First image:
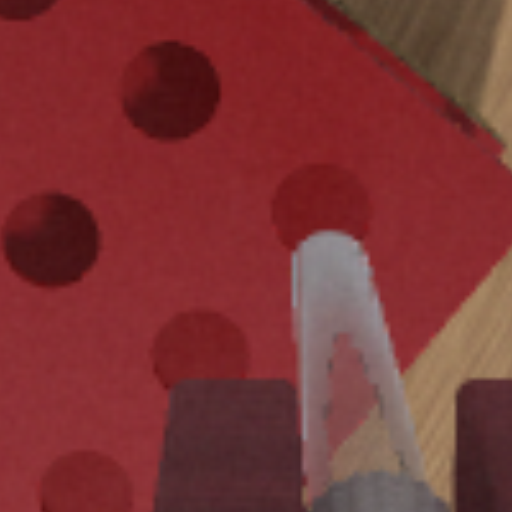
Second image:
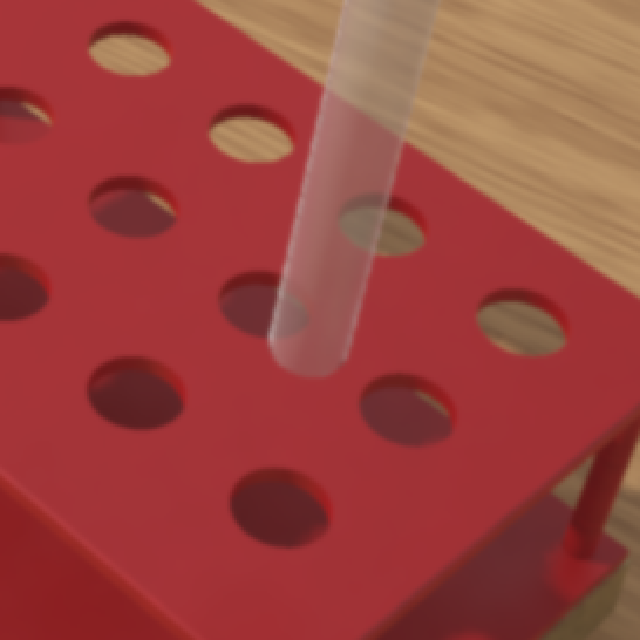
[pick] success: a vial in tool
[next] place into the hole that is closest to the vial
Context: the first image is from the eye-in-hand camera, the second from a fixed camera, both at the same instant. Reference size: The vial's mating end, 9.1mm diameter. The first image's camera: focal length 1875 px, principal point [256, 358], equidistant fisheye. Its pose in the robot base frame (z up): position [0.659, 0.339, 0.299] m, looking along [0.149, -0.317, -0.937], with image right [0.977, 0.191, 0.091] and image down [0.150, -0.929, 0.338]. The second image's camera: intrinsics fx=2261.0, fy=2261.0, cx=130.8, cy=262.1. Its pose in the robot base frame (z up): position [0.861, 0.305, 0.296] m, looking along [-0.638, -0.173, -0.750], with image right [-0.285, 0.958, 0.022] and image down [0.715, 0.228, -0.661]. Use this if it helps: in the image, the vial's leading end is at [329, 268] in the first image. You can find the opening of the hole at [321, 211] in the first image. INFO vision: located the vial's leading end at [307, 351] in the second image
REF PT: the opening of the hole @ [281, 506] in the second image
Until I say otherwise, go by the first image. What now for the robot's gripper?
It's lined up and straight, so guide it straight in.
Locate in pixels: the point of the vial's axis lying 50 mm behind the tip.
[350, 388]
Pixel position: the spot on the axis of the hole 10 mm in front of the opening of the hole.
[323, 227]
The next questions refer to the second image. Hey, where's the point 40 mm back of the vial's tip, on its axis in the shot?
[372, 81]
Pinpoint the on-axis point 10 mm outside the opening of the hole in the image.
[293, 453]
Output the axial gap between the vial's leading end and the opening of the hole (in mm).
27.6 mm
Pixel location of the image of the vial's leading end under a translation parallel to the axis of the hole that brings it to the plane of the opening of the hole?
[271, 505]
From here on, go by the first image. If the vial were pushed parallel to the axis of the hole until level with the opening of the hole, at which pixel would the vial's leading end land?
[321, 220]
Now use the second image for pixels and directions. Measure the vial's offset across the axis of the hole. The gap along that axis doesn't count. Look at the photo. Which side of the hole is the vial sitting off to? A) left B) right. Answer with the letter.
A
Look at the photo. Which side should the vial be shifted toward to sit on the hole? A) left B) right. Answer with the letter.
B
